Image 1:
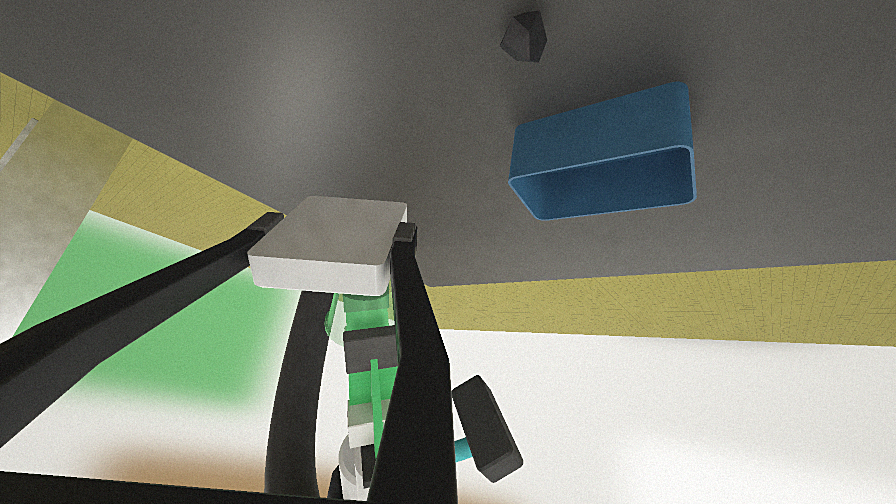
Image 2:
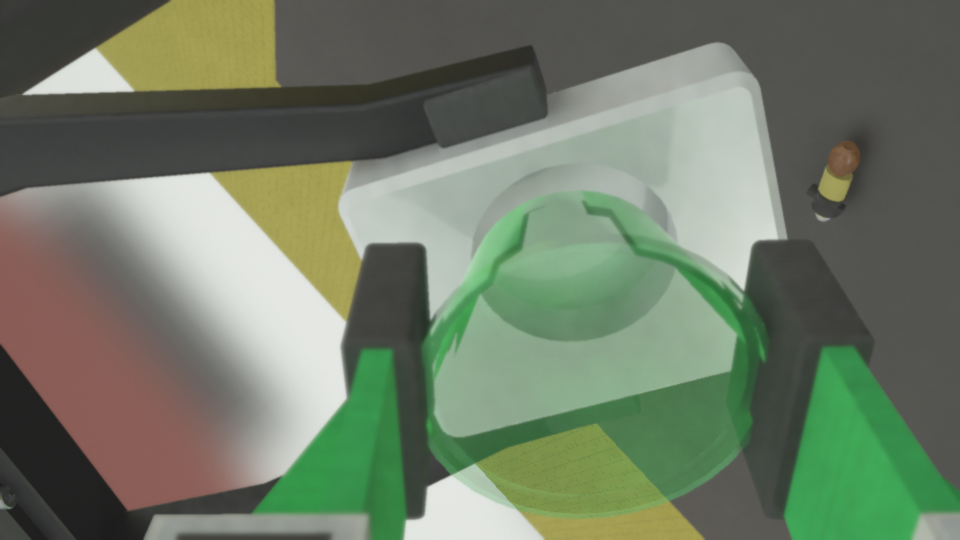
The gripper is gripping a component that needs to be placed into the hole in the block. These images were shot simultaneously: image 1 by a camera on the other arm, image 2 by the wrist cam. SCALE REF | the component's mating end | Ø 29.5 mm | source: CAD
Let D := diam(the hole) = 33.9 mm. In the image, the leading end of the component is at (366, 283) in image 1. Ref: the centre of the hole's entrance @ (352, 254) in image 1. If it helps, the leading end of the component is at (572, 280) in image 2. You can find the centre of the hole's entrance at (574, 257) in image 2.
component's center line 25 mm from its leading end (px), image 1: (366, 320)
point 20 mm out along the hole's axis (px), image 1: (355, 288)
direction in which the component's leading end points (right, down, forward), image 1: [0.10, -0.87, -0.49]
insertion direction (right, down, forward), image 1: [0.06, -0.88, -0.48]
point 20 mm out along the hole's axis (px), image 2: (584, 328)
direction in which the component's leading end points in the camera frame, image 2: [-0.01, -0.55, 0.84]
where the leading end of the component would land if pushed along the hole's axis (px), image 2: (564, 227)
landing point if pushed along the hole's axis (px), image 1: (364, 255)
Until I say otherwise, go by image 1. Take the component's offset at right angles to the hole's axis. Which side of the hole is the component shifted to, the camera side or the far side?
The camera side, 1.6 mm.
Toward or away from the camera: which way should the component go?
Away from the camera
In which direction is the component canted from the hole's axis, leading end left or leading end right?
right
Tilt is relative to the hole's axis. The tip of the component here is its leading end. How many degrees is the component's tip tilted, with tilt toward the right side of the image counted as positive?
2°
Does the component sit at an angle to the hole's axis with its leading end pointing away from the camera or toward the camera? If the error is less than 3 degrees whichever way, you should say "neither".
neither
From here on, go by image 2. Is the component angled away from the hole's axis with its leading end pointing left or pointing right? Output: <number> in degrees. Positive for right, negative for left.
-1
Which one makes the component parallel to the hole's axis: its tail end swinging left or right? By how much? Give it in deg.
left, 1 degree
